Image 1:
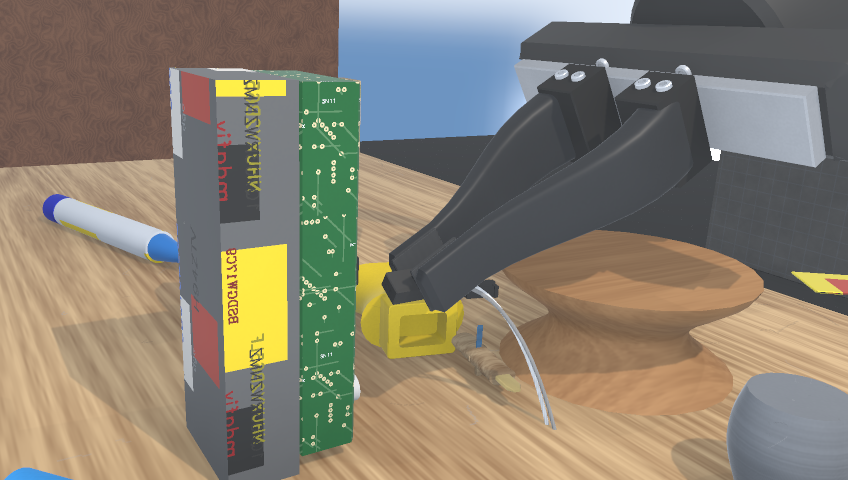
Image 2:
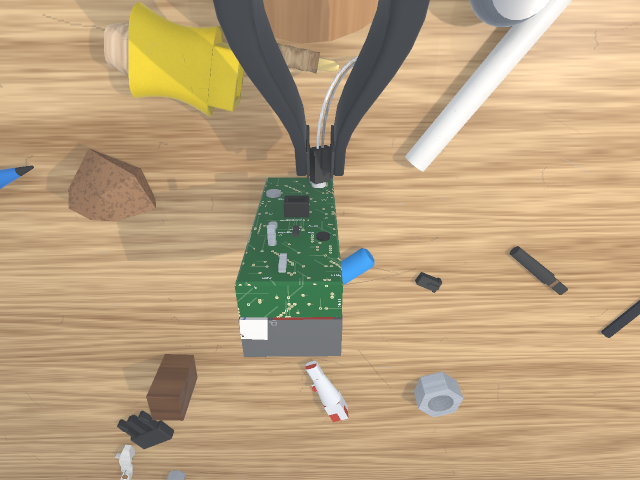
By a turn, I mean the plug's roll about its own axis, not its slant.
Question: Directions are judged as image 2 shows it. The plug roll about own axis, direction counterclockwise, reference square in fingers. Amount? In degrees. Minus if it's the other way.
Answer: 29.8
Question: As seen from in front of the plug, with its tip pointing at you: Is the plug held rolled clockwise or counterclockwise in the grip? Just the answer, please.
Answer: clockwise
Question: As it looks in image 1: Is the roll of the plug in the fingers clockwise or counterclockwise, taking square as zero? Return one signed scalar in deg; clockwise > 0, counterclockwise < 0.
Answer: 29.8
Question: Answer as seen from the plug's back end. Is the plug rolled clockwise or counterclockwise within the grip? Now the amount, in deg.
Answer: counterclockwise, 29.8°
